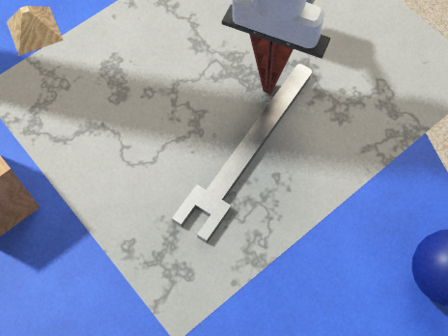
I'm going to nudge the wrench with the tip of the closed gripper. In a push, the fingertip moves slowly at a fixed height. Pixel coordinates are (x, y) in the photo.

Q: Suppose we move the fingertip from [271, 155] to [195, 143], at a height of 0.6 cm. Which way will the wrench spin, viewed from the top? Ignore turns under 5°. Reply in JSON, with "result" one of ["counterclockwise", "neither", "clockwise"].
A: {"result": "counterclockwise"}
